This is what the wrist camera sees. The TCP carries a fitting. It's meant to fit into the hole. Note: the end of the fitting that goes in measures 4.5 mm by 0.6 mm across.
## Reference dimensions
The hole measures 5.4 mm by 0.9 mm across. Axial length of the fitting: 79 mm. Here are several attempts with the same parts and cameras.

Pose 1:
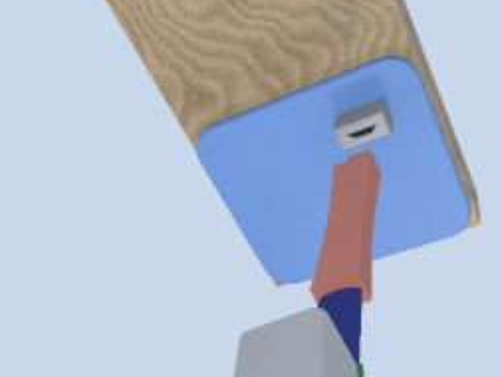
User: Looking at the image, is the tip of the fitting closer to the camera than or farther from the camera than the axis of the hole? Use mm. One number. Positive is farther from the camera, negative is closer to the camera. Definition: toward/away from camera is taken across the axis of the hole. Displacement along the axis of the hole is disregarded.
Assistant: 0.0
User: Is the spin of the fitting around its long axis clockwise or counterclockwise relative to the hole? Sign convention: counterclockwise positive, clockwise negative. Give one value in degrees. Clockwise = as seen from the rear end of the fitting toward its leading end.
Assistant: 0
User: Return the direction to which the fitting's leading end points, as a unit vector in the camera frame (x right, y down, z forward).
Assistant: [0.10, -0.58, 0.81]

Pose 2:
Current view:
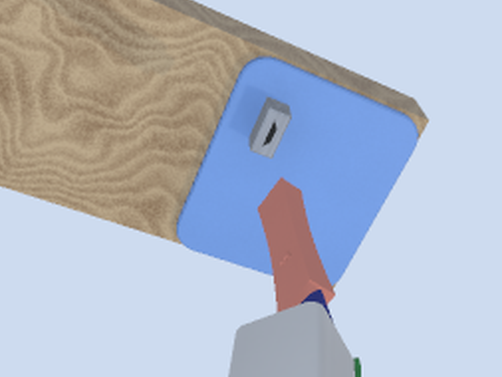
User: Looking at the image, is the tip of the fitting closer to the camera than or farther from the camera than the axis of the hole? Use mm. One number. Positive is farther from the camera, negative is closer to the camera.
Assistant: 1.4
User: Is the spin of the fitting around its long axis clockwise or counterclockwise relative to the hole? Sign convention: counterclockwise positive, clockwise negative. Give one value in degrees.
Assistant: -13
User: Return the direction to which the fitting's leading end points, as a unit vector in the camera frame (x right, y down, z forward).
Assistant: [-0.16, -0.49, 0.86]

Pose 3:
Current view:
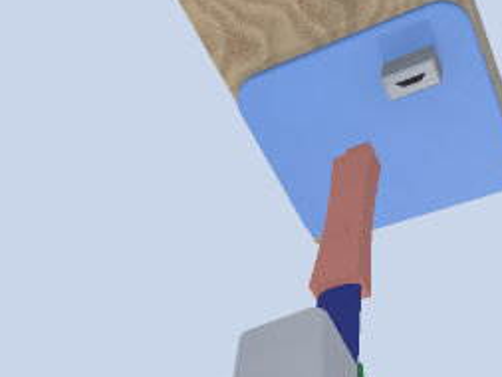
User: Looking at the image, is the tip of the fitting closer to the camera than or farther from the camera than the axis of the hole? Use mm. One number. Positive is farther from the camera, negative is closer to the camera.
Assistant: 8.3
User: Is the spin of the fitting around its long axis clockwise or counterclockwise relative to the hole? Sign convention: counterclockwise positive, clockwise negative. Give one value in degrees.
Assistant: -1
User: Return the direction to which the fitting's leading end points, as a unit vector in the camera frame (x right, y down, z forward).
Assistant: [0.10, -0.60, 0.79]

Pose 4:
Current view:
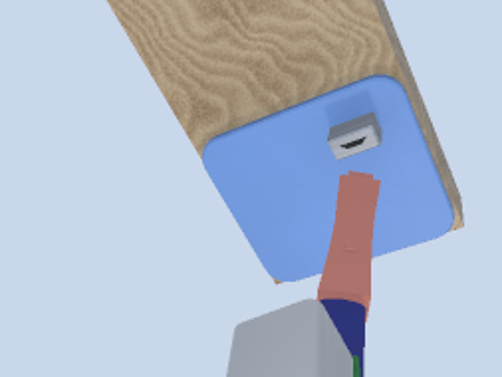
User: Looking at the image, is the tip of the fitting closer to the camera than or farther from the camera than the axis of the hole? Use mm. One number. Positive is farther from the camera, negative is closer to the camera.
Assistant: -4.2
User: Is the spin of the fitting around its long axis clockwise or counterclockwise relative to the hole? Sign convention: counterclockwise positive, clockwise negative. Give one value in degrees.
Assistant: -31
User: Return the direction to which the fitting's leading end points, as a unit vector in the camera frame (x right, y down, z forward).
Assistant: [0.10, -0.53, 0.84]

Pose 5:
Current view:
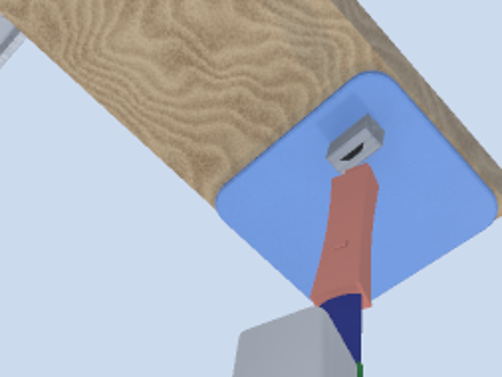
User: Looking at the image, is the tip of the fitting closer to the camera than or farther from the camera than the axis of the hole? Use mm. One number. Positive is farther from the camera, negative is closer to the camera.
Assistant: -0.8
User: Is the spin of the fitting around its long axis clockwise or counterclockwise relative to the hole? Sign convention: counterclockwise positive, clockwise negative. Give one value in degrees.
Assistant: -19
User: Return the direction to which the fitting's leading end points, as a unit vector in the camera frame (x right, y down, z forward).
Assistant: [0.09, -0.55, 0.83]

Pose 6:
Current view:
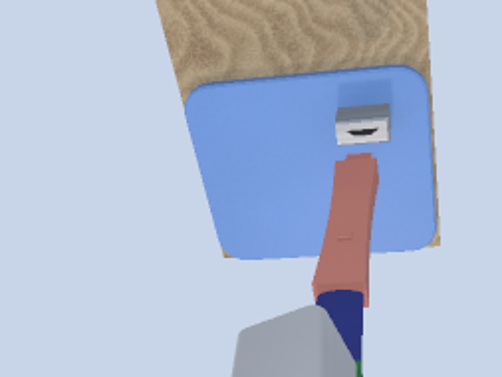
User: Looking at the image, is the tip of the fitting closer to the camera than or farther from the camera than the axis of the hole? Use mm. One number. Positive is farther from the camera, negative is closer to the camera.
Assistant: 0.0
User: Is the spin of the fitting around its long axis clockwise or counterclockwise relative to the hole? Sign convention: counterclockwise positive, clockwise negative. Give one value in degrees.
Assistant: 0
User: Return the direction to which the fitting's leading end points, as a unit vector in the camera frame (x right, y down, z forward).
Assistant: [0.10, -0.58, 0.81]
